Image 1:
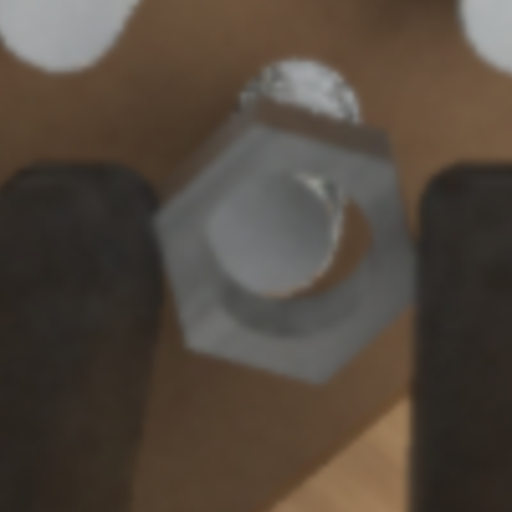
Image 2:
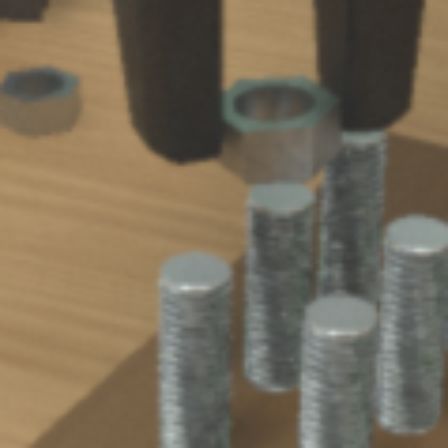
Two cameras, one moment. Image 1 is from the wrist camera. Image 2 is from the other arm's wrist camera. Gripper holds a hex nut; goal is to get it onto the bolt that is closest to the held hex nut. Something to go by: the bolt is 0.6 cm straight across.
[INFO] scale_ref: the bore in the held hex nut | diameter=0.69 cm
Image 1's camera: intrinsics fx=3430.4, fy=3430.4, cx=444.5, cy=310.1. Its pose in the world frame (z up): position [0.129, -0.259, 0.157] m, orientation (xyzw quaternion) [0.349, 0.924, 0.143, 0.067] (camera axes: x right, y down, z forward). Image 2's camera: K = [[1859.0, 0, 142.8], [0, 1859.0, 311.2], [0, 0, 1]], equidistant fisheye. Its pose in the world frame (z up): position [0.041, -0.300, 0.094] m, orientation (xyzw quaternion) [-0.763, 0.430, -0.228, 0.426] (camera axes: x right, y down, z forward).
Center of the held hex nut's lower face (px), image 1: (290,219)
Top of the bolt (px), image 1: (269,231)
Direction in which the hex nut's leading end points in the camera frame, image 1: [-0.03, -0.32, 0.95]
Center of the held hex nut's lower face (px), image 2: (276,157)
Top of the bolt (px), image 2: (281,194)
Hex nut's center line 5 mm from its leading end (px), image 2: (274,103)
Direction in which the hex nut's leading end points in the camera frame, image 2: [0.07, 0.84, 0.54]
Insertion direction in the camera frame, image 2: [0.02, 0.85, 0.53]
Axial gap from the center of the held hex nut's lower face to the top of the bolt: 4.8 mm
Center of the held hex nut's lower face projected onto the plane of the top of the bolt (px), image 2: (275,207)
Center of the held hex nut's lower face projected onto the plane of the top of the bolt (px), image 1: (298,186)

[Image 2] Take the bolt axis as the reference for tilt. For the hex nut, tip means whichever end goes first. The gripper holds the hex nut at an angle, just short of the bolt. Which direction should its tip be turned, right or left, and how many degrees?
Left, 3.2 degrees

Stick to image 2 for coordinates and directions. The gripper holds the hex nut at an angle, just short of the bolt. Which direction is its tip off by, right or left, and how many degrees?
Right, 3.2 degrees

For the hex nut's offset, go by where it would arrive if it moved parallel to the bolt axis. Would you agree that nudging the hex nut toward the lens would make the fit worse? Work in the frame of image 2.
Yes

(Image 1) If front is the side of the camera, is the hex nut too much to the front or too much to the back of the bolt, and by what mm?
Too much to the front, 2.2 mm.

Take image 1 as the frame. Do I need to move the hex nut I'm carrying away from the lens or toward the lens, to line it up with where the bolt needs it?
I need to move it away from the lens.
